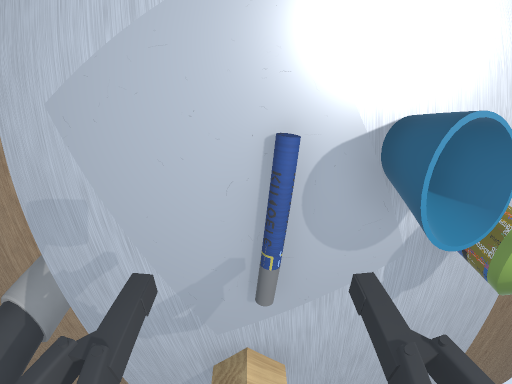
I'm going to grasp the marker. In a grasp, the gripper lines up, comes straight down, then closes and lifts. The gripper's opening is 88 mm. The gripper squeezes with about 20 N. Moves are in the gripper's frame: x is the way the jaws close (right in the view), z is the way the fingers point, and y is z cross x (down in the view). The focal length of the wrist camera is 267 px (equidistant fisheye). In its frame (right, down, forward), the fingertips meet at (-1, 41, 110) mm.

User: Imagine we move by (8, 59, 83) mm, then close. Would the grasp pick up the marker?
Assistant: Yes

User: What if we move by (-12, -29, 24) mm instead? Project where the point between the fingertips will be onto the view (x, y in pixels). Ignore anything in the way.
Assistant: (227, 204)

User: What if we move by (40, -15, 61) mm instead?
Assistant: (318, 199)
